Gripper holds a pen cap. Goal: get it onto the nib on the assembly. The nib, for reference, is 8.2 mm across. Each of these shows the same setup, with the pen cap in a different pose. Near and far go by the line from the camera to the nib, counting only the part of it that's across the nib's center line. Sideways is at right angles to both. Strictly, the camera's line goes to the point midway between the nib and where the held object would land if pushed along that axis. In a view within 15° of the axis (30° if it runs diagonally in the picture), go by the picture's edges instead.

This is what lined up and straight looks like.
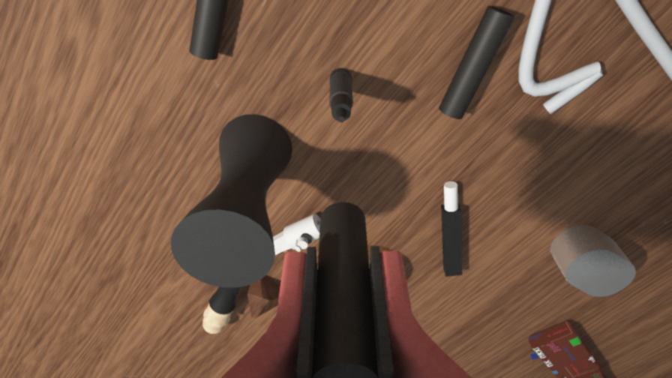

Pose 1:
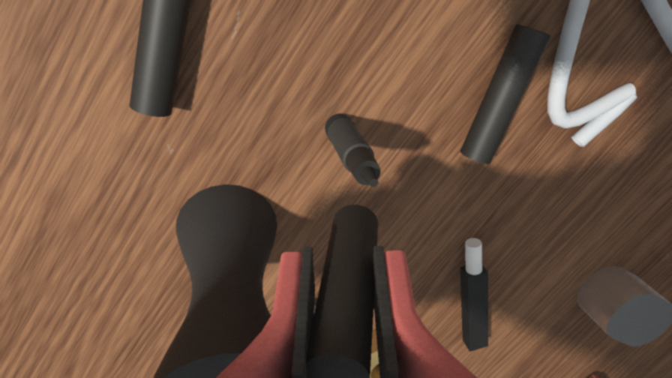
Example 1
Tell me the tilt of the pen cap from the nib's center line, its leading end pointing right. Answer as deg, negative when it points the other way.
18
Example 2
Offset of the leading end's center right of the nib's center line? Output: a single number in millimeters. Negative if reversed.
-9
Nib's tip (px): [373, 183]

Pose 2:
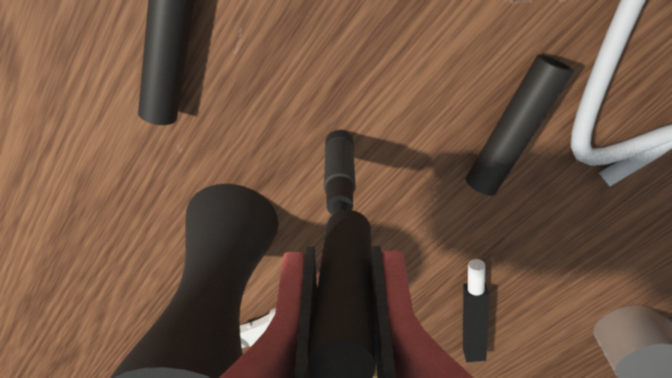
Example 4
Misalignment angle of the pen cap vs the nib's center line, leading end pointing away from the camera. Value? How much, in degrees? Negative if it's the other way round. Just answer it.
10
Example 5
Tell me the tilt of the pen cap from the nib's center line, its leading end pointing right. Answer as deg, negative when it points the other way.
3
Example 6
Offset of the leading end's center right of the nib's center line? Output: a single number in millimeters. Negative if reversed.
2
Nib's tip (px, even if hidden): [339, 220]

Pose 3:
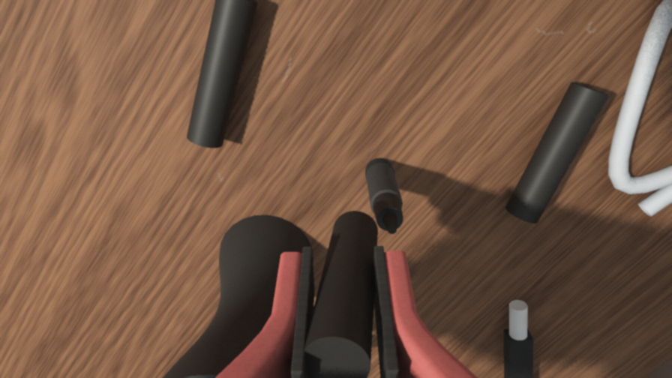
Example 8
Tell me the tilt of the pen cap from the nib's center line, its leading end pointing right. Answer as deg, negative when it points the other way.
6
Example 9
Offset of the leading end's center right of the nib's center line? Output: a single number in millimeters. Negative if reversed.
-9
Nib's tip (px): [392, 229]

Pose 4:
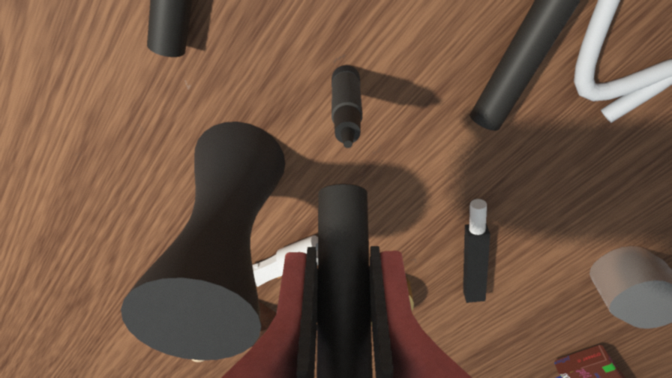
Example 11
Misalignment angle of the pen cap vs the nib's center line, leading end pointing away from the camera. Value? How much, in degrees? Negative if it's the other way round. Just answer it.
-32
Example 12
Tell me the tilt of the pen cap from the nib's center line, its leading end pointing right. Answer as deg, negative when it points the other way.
1
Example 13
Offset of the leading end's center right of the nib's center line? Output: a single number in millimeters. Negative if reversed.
-2
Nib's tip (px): [348, 144]

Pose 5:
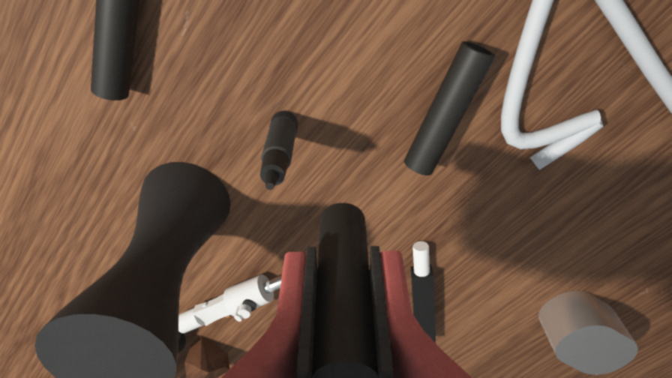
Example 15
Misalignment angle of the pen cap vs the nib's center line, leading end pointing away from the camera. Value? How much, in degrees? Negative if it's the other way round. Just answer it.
0
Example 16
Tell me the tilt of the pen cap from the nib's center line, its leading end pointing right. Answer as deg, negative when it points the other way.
0
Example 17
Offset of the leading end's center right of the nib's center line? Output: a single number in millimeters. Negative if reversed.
21
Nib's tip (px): [269, 186]

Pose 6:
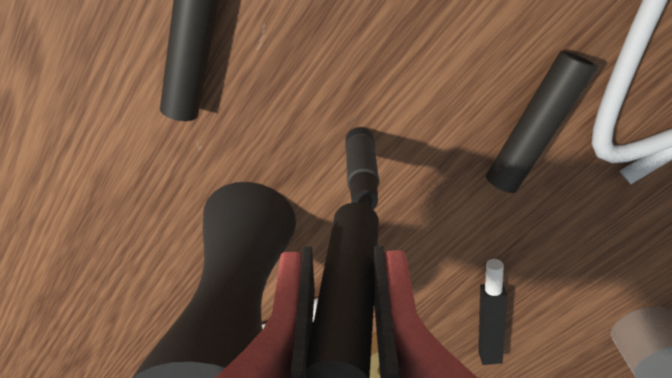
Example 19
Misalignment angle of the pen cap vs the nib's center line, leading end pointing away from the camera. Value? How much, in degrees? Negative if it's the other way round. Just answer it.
1
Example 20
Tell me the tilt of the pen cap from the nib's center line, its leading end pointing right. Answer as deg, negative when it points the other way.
6
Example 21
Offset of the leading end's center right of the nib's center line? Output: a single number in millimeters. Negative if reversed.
-3
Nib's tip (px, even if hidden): [365, 214]

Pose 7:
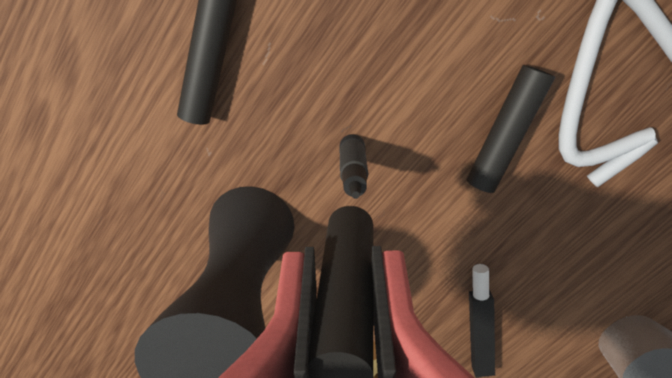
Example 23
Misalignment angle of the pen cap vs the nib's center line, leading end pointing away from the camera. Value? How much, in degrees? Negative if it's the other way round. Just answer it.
-4
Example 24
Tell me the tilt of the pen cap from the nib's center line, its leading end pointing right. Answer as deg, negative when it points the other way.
4
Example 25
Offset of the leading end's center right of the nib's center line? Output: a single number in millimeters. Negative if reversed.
-2
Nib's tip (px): [355, 195]
